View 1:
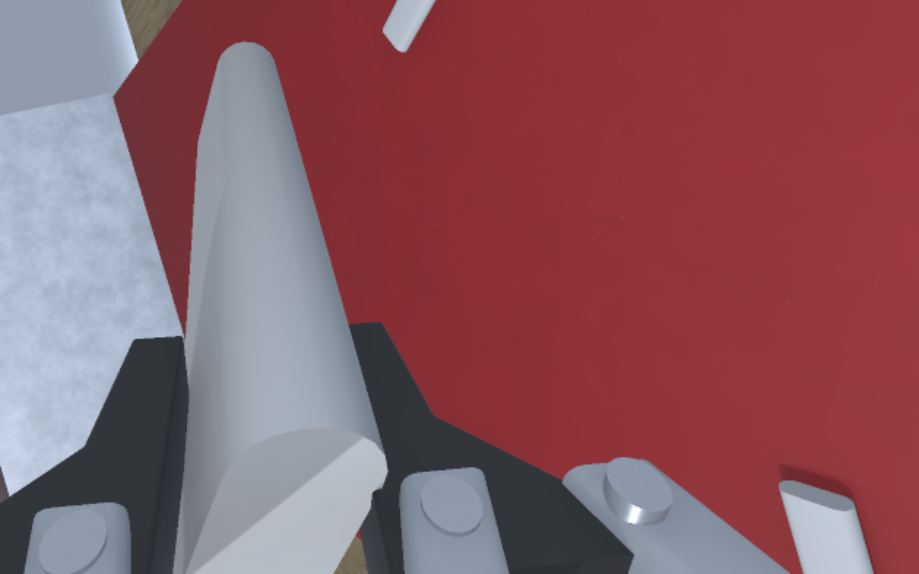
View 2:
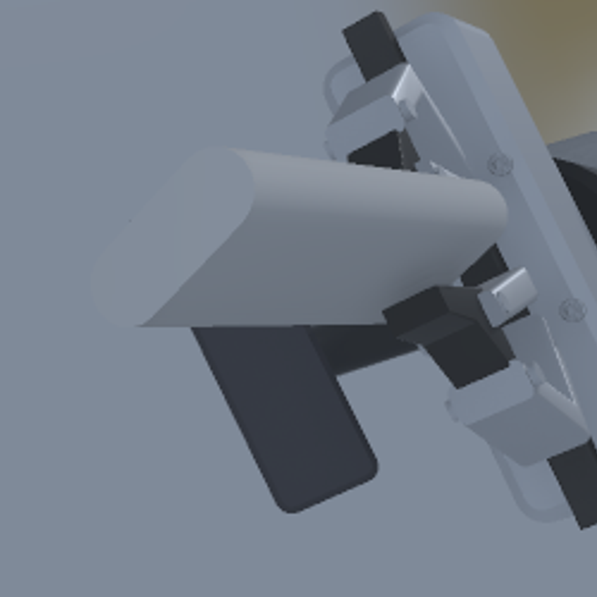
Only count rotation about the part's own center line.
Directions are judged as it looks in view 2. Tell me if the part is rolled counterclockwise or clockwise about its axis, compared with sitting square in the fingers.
Counterclockwise
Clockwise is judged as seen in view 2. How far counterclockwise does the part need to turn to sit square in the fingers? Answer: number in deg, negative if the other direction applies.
-17
